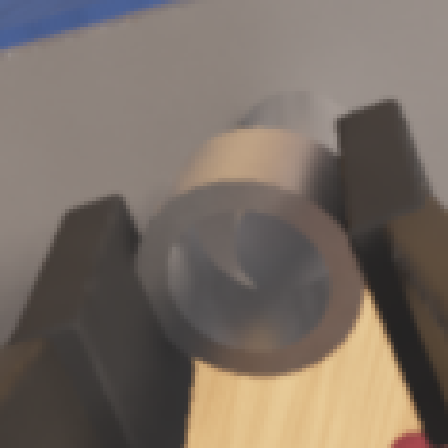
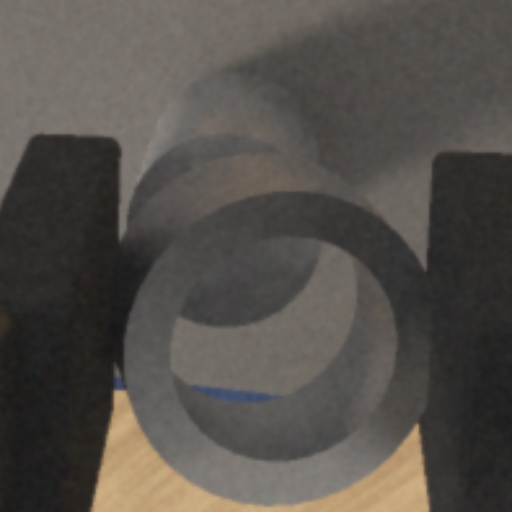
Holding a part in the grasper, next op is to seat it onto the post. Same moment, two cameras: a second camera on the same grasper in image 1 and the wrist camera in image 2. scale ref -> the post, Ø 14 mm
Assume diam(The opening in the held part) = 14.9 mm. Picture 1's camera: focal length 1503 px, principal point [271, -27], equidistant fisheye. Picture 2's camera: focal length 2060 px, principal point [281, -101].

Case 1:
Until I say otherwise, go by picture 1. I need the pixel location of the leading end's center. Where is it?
[270, 224]
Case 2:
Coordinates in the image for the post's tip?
[305, 243]
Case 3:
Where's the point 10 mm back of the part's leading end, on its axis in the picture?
[251, 275]
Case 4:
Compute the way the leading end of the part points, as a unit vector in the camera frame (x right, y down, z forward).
[0.17, -0.32, 0.93]
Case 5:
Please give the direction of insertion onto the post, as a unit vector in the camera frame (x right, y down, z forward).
[-0.02, -0.27, 0.96]
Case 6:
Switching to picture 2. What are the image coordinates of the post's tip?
[224, 230]
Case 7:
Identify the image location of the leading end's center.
[253, 298]
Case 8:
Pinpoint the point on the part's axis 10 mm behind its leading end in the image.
[281, 343]
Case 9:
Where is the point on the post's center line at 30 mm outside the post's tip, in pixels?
[206, 363]
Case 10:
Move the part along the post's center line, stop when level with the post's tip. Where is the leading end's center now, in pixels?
[253, 290]
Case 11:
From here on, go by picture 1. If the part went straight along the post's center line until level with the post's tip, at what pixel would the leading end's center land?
[269, 214]
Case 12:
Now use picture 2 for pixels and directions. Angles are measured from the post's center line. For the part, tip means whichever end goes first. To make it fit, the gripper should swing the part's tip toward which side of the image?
Right
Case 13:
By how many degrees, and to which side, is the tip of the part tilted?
11.7° to the left
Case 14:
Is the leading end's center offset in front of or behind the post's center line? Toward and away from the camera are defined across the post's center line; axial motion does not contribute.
behind
